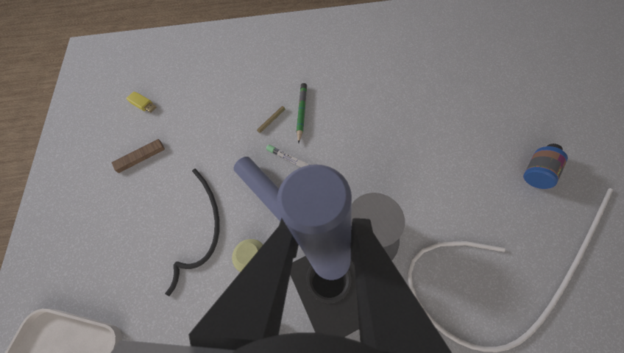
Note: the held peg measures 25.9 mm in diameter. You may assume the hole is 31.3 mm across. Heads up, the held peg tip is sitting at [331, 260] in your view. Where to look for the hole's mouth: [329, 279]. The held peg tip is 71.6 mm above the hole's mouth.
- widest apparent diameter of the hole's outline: 37 px
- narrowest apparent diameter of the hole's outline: 35 px
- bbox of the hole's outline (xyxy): [311, 261, 346, 297]
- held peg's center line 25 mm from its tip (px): [329, 252]
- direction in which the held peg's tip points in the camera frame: [0.11, 0.43, 0.90]
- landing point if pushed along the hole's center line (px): [328, 275]
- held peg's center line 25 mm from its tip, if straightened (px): [332, 252]
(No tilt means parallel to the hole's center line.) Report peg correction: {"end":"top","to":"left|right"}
{"end":"top","to":"right"}
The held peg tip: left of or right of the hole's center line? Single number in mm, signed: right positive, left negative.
-0.4
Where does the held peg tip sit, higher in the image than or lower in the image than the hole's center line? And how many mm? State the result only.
3.1 mm higher
